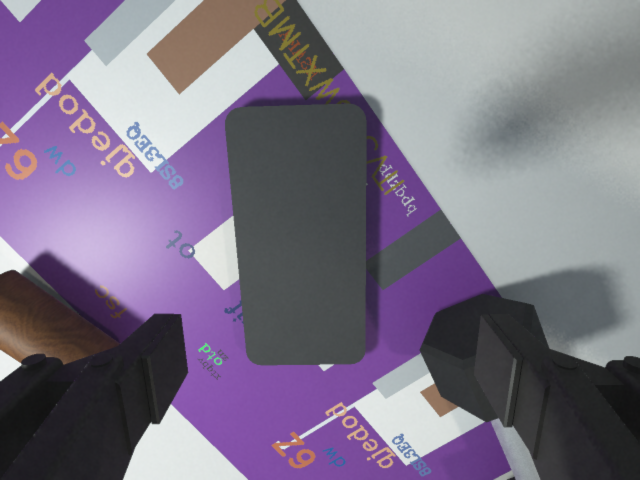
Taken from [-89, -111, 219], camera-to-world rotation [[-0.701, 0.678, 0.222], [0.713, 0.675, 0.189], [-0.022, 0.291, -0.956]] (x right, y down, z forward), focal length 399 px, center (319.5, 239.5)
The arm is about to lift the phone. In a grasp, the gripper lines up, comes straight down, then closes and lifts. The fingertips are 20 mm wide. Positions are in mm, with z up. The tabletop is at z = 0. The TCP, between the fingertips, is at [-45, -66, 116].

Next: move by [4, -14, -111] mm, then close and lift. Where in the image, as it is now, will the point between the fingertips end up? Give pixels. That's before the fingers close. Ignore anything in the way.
[306, 224]

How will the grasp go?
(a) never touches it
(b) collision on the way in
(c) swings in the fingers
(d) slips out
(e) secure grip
e
